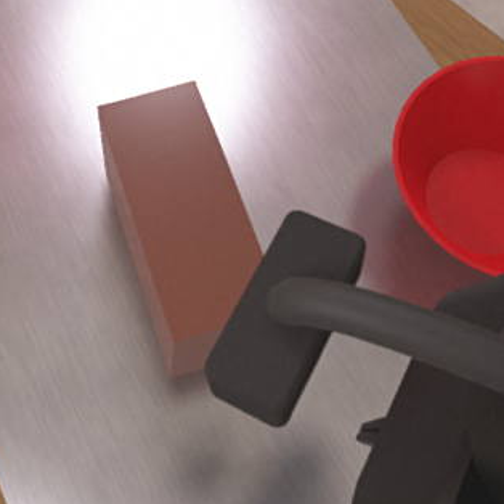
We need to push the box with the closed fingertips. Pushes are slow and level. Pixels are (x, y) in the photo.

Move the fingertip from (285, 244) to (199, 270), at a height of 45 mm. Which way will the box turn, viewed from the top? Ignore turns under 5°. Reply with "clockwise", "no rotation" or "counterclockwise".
clockwise
